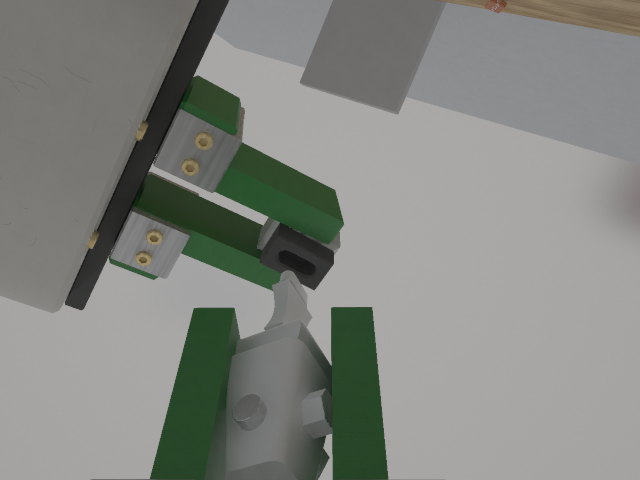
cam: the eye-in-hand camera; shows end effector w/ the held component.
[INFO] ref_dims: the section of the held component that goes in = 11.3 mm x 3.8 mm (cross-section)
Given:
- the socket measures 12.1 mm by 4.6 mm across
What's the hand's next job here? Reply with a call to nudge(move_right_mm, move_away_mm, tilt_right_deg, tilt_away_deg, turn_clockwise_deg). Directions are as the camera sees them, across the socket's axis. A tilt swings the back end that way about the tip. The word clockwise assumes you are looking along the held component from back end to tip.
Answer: nudge(0.0, 0.1, 1, -3, -33)

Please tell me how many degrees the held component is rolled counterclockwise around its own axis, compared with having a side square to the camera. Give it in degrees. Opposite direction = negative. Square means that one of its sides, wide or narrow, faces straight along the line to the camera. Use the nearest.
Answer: 33

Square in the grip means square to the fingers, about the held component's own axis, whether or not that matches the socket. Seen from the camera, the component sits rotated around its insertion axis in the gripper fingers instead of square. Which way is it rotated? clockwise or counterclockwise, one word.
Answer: counterclockwise

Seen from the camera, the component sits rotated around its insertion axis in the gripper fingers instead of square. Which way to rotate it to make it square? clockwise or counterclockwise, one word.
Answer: clockwise

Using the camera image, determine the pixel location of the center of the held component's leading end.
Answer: [294, 285]

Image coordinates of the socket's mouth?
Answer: [296, 264]

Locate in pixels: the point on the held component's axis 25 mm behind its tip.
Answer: [286, 352]

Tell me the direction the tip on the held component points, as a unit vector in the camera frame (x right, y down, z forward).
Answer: [0.04, -0.52, 0.85]

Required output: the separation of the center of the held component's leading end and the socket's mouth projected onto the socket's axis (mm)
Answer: 11.2

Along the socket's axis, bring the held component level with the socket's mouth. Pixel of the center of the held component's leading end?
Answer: [296, 263]

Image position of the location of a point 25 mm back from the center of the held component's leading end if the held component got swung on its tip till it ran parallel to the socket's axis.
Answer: [288, 348]

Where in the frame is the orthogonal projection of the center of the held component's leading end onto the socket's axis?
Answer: [294, 286]
